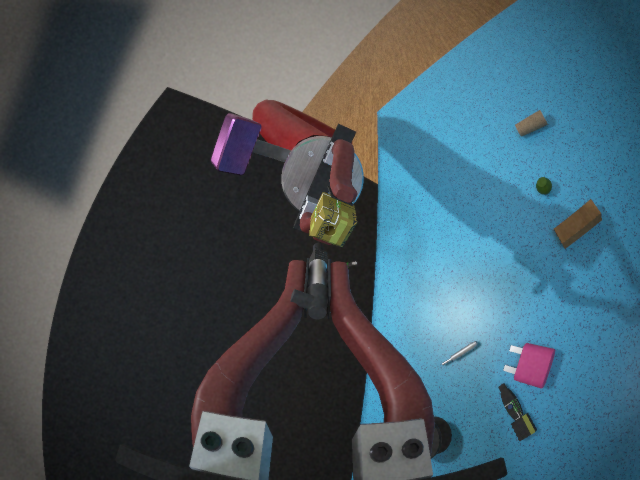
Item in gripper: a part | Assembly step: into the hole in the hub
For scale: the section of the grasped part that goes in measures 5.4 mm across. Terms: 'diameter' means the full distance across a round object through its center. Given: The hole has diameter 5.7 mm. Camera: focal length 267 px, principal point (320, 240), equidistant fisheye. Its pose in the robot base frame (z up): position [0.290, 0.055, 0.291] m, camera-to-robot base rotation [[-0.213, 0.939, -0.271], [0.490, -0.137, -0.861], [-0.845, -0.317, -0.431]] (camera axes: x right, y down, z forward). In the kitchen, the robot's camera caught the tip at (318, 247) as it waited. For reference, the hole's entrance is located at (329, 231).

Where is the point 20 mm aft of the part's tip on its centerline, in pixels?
(317, 268)
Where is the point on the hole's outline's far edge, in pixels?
(329, 235)
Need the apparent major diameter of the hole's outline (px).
12
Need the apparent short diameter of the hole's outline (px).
10
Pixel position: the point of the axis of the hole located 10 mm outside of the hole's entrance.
(330, 243)
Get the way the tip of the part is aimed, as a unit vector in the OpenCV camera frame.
[0.00, -0.44, 0.90]
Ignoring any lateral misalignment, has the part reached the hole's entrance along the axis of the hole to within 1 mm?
Yes
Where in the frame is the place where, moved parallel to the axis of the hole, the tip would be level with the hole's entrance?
(318, 246)
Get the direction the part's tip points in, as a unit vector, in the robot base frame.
[-0.66, -0.71, -0.25]
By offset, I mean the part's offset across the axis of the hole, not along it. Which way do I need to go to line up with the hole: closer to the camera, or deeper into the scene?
Closer to the camera.
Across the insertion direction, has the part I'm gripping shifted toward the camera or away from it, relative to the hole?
It has shifted away from the camera.
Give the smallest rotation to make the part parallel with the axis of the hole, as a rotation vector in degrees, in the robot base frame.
[-1, 4, -8]
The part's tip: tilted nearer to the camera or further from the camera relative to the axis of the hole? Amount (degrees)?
9° further
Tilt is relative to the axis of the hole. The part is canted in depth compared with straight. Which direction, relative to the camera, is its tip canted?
Away from the camera
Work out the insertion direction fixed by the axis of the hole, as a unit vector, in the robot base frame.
[-0.77, -0.61, -0.18]
